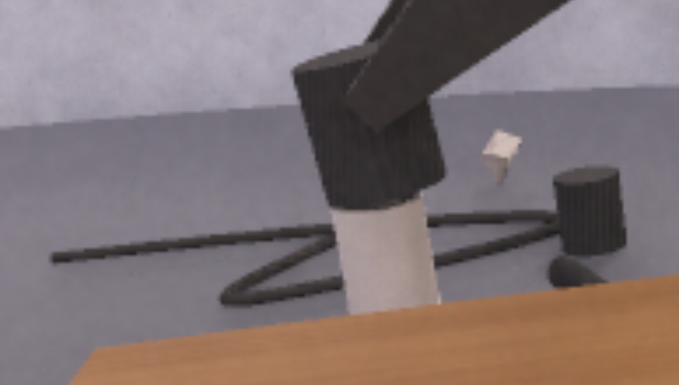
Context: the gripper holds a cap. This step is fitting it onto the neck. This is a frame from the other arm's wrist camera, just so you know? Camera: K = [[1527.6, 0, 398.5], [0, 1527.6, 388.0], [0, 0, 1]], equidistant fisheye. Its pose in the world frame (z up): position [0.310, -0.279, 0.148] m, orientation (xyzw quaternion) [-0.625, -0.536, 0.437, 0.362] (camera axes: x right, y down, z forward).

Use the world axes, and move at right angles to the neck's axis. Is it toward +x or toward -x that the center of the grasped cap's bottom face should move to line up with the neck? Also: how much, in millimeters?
Can't tell exactly from this view: probably between 6.0 mm -x and 6.0 mm +x. A closer look or another angle would help.
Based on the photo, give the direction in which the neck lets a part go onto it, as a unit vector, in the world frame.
[0.00, 0.00, -1.00]
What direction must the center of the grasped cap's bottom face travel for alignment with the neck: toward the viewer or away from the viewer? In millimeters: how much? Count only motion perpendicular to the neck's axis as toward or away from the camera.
Hard to tell from this view: somewhere between 4.0 mm toward and 7.0 mm away. I'd look again from closer, or from another side.
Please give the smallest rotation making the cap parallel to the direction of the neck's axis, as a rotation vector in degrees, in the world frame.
[-5, 1, 0]
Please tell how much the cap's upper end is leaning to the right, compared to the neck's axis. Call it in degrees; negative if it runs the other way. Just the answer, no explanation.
-5
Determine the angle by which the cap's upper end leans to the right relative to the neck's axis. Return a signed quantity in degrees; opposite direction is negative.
-5
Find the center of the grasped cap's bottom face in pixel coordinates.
(387, 188)
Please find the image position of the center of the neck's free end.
(376, 198)
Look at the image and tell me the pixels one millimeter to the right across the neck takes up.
5.5
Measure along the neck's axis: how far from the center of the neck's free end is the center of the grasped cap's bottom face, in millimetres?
1.7 mm
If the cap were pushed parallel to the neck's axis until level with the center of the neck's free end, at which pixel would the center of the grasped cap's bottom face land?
(388, 197)
